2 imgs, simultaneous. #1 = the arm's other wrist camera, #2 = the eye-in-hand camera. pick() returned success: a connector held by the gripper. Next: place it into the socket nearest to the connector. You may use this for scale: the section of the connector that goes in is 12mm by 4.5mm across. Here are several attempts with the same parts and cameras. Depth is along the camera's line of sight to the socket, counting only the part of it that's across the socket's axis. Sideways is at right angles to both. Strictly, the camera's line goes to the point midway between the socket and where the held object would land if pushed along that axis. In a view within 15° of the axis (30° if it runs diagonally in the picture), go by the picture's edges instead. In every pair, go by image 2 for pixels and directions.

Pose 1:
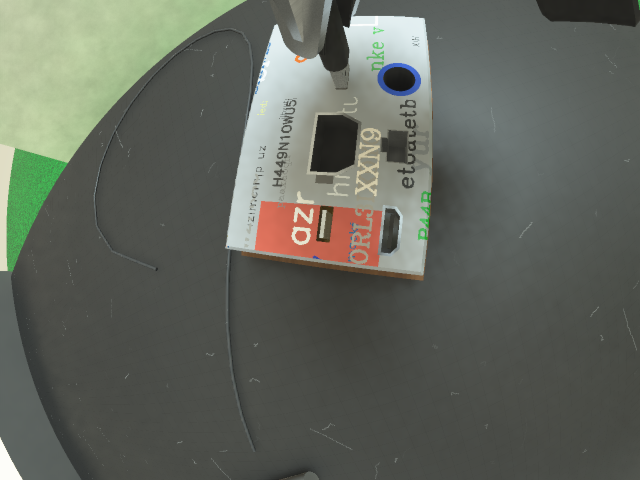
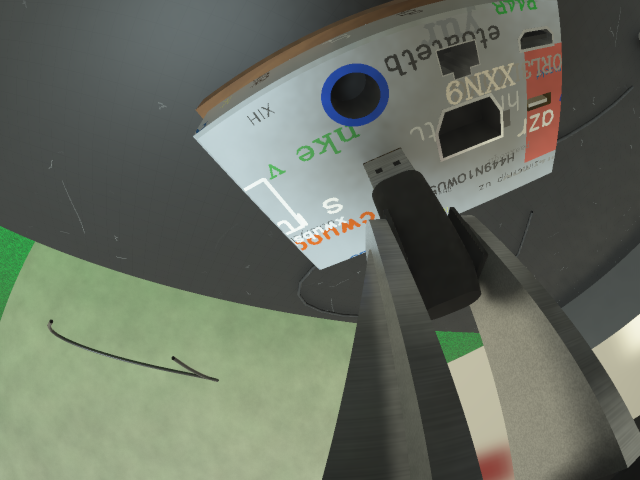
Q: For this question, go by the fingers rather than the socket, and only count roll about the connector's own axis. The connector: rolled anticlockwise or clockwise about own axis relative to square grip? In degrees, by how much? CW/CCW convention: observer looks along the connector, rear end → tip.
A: anticlockwise, 23 degrees
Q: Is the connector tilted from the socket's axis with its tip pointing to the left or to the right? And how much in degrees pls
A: 0 degrees
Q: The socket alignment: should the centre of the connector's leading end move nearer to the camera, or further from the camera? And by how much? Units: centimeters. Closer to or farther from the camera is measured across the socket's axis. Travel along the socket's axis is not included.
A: further, 0.01 cm
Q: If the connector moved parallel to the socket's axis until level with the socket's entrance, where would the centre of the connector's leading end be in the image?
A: x=383, y=161

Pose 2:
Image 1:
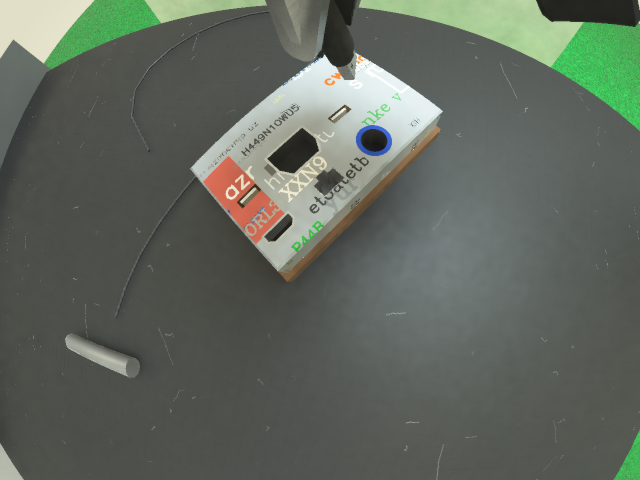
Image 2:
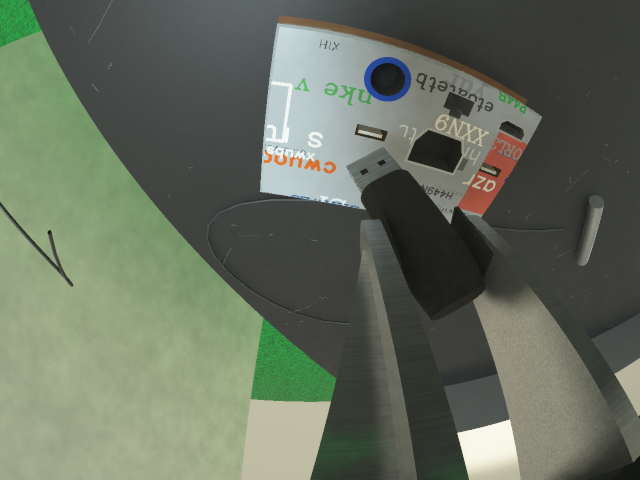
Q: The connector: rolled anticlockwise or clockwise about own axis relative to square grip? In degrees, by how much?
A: anticlockwise, 21 degrees
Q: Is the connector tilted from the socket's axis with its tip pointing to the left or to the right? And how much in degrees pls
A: left, 16 degrees
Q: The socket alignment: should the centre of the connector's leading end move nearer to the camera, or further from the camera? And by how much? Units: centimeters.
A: further, 0.51 cm
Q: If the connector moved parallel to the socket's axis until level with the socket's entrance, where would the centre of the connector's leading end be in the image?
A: x=358, y=123
